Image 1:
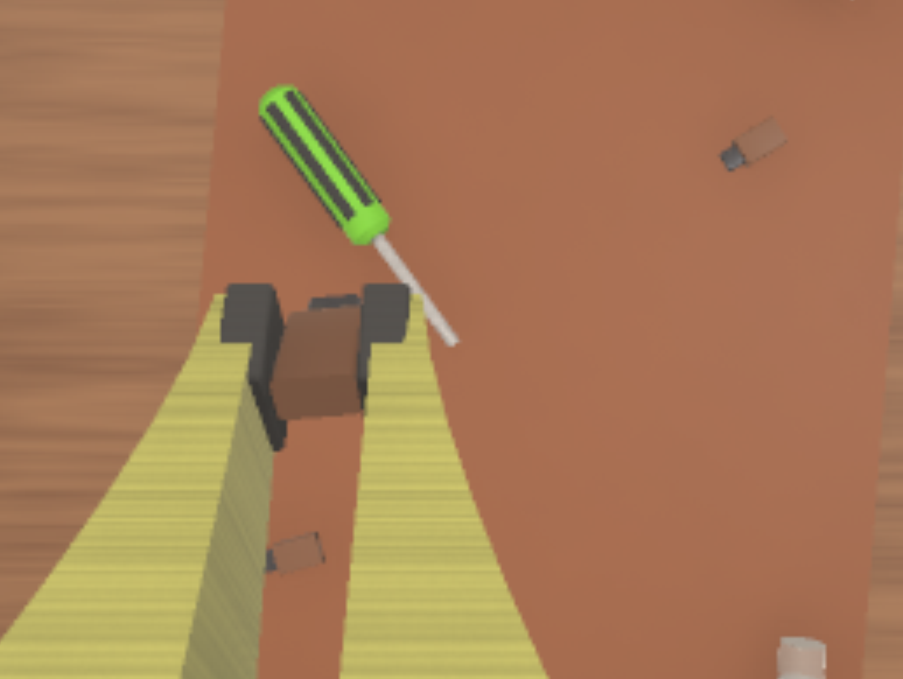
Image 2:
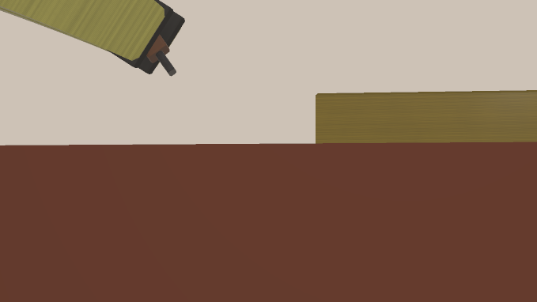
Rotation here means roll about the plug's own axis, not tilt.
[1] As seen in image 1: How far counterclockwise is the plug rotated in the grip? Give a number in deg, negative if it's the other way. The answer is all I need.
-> 6.1
